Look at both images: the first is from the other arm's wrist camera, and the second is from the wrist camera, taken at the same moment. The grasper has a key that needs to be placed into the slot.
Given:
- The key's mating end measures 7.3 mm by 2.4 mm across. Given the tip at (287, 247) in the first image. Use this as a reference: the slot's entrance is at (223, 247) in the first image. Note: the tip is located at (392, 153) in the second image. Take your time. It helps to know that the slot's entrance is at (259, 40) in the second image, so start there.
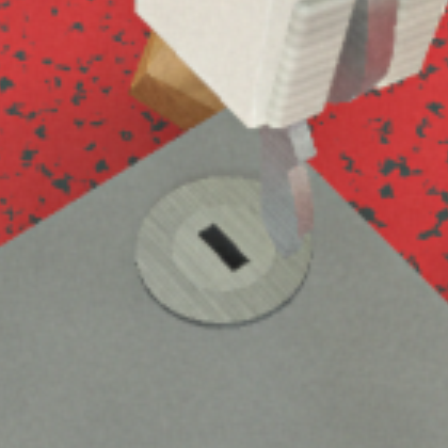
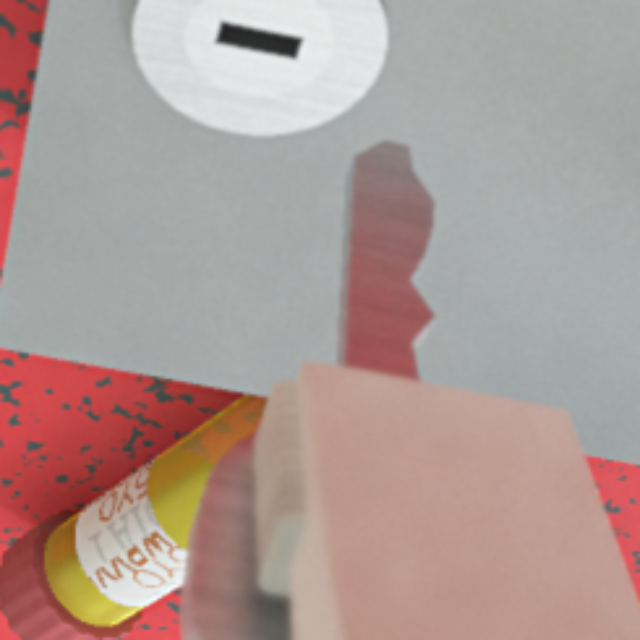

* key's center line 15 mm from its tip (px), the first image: (288, 166)
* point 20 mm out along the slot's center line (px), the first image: (216, 153)
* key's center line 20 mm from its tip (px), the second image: (389, 322)
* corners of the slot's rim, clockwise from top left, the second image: (220, 19), (305, 36), (297, 60), (213, 43)
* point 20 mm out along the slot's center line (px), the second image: (248, 197)
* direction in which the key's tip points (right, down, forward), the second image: [0.11, -0.73, 0.67]
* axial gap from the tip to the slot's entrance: 12.8 mm
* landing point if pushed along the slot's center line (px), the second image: (391, 55)
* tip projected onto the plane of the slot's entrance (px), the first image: (288, 303)

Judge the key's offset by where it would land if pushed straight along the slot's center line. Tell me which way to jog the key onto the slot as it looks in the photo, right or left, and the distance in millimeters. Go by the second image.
Left, 11.9 millimeters

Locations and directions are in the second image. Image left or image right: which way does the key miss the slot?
Image right

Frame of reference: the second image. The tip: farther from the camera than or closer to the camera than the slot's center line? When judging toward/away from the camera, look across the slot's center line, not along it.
farther

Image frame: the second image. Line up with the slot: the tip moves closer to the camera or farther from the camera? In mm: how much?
closer, 1.7 mm

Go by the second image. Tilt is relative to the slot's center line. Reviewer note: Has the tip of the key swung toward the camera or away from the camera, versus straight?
The tip has swung 3° away from the camera.

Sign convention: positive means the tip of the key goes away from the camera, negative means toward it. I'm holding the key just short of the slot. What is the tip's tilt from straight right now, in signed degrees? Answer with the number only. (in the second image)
3

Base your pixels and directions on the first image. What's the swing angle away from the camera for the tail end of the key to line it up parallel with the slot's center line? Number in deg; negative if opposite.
-3

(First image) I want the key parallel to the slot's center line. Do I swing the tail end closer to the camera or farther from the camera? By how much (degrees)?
closer, 3°
